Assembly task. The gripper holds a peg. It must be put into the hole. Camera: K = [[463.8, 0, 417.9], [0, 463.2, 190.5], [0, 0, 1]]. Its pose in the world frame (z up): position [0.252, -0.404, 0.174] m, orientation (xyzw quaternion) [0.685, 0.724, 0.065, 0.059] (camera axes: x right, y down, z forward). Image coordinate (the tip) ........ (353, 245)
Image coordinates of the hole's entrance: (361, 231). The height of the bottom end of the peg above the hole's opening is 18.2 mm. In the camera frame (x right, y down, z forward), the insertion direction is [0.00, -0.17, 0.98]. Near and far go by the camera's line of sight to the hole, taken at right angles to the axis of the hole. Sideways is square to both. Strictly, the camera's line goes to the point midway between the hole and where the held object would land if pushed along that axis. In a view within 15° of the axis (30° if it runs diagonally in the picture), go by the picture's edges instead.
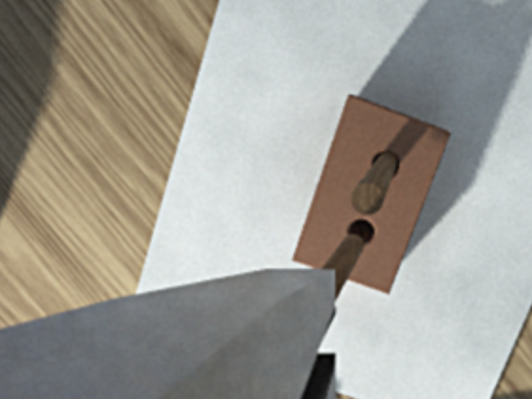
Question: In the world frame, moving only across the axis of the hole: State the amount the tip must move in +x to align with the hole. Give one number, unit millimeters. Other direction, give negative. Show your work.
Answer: Move right ≈ 0.6 mm, along [0.37, 0.93, 0.00]
Move away from the camera ≈ 0.6 mm, along [0.93, -0.37, 0.00]
x: 0.6 × 0.37 + 0.6 × 0.93 = 0.8 mm
Answer: 0.8

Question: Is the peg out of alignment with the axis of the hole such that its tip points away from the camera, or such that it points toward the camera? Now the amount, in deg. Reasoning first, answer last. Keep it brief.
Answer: Tip at (353, 245)
20 mm back along its center line: (340, 265)
If it were straight, that would be at (342, 268)
The difference has a component of 2.2 px toward the camera
At about 3.84 px/mm, that's 2.2 / 3.84 = 0.6 mm
Its tail end leans asin(0.6 / 20) = 2° that way, so its tip points away from the camera
Answer: 2° away

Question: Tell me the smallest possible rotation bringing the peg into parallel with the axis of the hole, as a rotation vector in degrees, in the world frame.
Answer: [-2, 2, 0]

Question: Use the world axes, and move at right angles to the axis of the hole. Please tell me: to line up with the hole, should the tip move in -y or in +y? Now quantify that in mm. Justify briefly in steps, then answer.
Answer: Move right ≈ 0.6 mm, along [0.37, 0.93, 0.00]
Move away from the camera ≈ 0.6 mm, along [0.93, -0.37, 0.00]
y: 0.6 × 0.93 + 0.6 × -0.37 = 0.3 mm
Answer: 0.3 mm +y

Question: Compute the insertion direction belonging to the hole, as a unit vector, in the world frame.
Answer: [0.00, 0.00, -1.00]
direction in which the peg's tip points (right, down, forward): [0.02, -0.13, 0.99]
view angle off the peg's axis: 17°
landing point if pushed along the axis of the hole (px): (360, 229)
